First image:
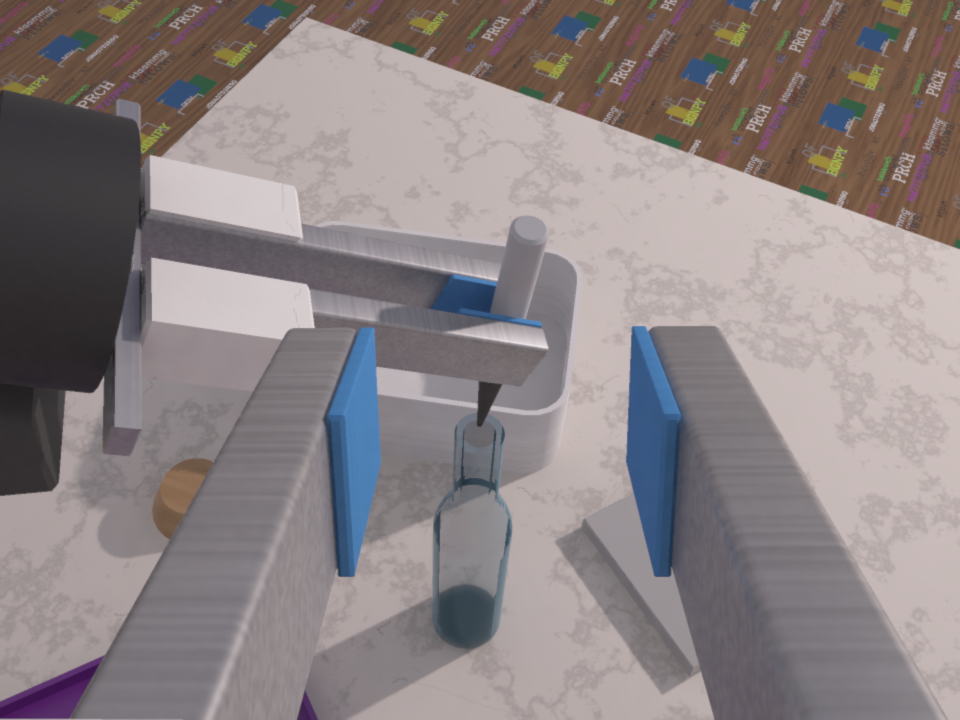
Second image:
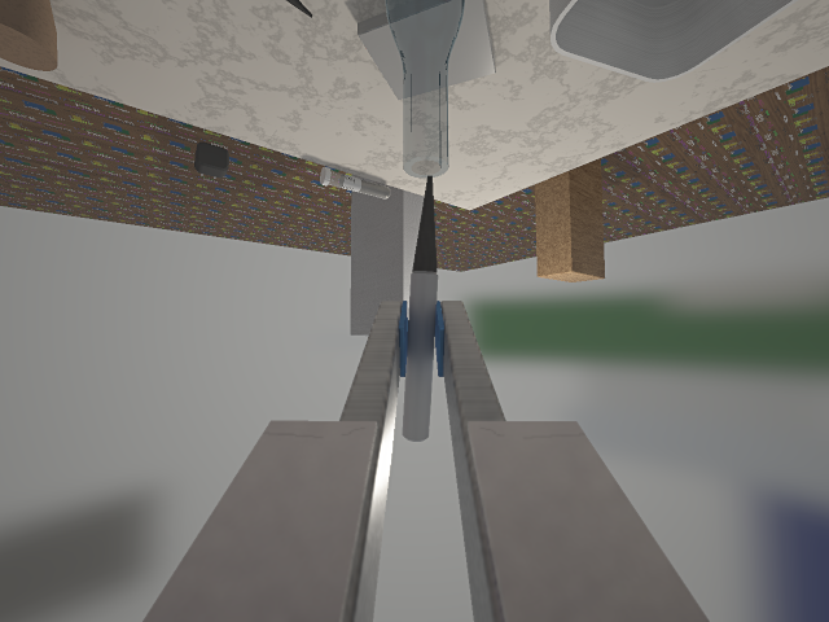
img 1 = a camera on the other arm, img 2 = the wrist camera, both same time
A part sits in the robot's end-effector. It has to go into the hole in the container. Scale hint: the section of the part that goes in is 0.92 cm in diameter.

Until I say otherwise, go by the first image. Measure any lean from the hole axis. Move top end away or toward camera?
away
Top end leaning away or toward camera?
toward
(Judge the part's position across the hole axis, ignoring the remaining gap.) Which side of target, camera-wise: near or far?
Far.
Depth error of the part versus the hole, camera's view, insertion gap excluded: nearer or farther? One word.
farther
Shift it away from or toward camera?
Toward
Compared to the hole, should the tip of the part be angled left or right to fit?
Right.
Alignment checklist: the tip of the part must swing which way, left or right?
right
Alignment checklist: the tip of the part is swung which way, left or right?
left
